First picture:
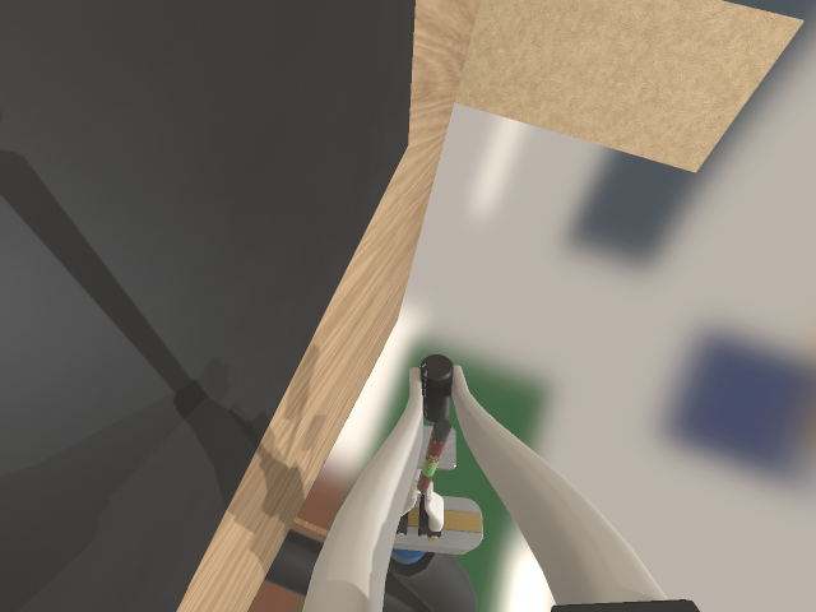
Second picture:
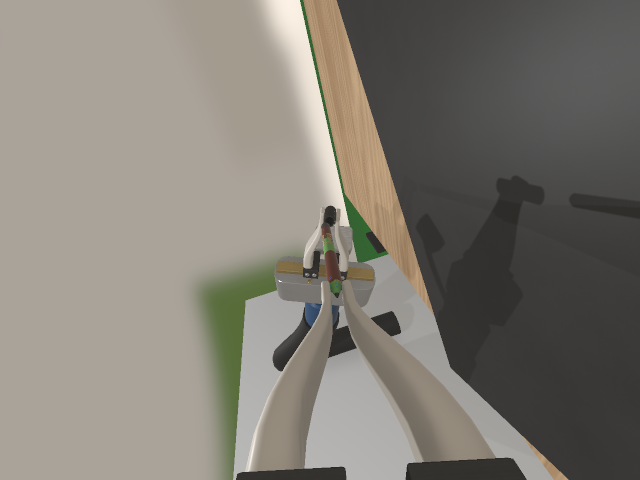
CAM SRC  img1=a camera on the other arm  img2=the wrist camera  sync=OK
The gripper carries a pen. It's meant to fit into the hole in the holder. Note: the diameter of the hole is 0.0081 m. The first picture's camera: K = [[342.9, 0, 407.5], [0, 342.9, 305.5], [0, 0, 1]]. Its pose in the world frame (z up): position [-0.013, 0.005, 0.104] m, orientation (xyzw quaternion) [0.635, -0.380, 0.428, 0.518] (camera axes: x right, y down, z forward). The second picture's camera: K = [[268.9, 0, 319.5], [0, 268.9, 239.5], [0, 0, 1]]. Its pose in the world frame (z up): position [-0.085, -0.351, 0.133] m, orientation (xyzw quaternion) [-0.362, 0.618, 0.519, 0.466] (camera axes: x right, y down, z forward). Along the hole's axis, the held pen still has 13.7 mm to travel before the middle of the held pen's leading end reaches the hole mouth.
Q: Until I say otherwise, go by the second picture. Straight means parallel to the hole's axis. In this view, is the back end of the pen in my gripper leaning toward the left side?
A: No
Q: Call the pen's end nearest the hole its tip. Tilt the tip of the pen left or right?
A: Right
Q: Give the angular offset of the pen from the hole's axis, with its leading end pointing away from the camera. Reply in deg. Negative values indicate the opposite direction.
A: +8.1
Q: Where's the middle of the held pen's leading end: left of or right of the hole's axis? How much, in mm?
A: 3 mm left
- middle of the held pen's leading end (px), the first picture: [442, 425]
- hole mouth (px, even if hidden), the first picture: [435, 409]
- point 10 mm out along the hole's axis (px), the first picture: [435, 423]
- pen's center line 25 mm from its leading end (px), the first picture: [435, 446]
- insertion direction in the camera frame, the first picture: [-0.04, -0.74, -0.67]
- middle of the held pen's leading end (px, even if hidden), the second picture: [325, 226]
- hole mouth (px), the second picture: [329, 221]
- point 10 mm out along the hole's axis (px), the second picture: [329, 226]
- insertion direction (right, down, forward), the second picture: [0.06, -0.45, 0.89]
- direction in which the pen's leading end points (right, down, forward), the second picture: [-0.03, -0.32, 0.95]
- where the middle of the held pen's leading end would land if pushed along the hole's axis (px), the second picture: [326, 220]
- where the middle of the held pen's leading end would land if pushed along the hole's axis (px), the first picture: [443, 407]
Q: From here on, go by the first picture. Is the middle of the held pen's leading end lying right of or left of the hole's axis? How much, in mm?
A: 3 mm right
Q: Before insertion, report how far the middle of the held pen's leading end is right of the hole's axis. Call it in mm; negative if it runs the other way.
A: +3
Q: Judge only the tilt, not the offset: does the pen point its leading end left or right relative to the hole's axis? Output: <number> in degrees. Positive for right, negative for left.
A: +5.7
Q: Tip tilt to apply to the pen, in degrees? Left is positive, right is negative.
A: +5.7°
